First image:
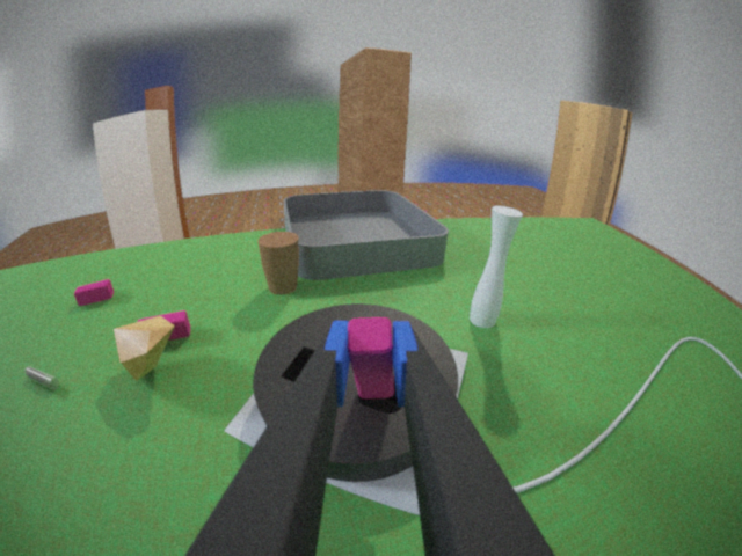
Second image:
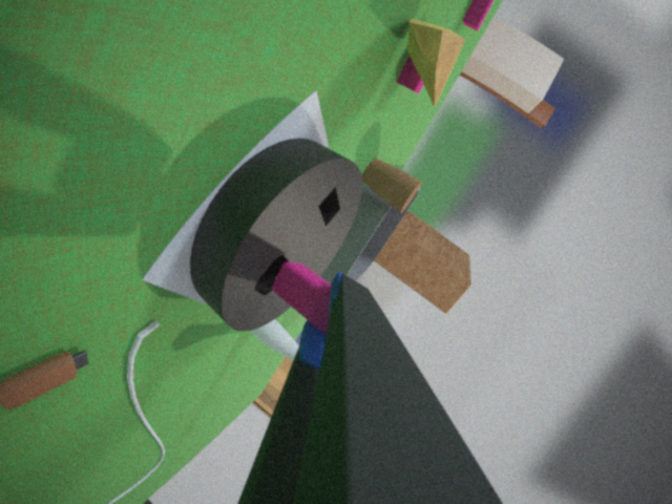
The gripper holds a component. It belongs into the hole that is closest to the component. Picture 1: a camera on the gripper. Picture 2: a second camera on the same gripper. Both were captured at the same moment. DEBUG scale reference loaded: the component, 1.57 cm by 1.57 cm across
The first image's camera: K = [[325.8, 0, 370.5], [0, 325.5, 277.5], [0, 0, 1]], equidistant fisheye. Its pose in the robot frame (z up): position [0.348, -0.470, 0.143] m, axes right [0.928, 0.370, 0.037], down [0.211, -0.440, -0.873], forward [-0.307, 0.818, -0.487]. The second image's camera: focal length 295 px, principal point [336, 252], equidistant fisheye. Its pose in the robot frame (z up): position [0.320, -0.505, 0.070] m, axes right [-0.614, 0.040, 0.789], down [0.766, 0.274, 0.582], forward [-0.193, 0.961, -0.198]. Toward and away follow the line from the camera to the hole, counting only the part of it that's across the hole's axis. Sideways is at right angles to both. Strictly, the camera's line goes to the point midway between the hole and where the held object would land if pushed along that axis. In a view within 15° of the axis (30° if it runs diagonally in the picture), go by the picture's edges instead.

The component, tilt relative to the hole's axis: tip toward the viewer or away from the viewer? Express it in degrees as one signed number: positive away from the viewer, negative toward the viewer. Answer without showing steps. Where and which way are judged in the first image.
11
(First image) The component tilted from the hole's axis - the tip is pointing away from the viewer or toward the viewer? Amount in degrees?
away, 11°
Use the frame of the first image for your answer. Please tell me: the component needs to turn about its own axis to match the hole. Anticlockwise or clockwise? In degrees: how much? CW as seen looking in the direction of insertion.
clockwise, 22°
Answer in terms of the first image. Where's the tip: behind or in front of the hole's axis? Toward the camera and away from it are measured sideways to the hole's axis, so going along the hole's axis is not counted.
behind
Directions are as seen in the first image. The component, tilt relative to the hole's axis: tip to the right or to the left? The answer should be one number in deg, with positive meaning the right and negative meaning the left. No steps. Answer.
4
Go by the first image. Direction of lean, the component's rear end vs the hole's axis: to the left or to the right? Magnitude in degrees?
left, 4°
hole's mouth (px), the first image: [383, 392]
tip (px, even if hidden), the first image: [376, 383]
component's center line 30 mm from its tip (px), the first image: [371, 348]
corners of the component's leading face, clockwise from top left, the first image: [361, 370], [390, 369], [392, 396], [360, 397]
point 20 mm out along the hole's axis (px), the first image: [385, 364]
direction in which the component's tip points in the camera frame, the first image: [0.07, 0.70, 0.71]
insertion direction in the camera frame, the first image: [0.00, 0.83, 0.56]
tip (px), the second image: [287, 276]
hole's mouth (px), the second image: [273, 276]
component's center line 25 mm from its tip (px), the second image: [326, 307]
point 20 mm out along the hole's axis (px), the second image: [305, 302]
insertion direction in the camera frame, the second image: [-0.78, -0.55, 0.29]
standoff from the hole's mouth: 5.5 mm
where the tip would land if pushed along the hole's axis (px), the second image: [278, 269]
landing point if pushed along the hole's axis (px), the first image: [375, 390]
